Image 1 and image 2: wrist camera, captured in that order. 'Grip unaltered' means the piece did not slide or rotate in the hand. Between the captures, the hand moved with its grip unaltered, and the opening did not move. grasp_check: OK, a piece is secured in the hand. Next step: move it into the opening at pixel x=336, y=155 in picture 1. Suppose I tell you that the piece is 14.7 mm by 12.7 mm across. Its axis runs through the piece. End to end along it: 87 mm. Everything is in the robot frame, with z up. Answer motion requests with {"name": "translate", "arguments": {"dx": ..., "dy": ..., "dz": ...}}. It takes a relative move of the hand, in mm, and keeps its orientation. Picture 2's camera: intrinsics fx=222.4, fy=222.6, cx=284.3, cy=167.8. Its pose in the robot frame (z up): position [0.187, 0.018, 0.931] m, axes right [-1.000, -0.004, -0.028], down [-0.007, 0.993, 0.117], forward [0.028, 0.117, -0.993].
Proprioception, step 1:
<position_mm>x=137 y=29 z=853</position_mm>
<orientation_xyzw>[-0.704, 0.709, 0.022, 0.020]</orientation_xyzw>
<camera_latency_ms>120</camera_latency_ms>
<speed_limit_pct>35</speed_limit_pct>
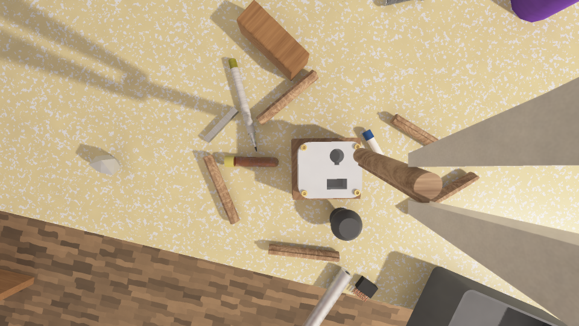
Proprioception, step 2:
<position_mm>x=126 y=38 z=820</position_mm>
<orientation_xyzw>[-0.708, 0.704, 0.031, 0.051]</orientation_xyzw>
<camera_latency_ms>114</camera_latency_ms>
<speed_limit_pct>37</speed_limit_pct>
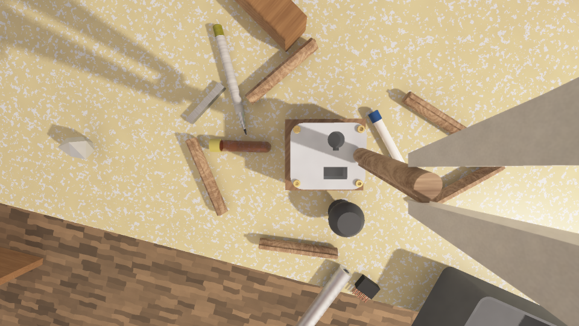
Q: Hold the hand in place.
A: {"name": "translate", "arguments": {"dx": 0, "dy": 0, "dz": 0}}

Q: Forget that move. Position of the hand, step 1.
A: x=137 y=29 z=853

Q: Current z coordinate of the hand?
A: 820 mm
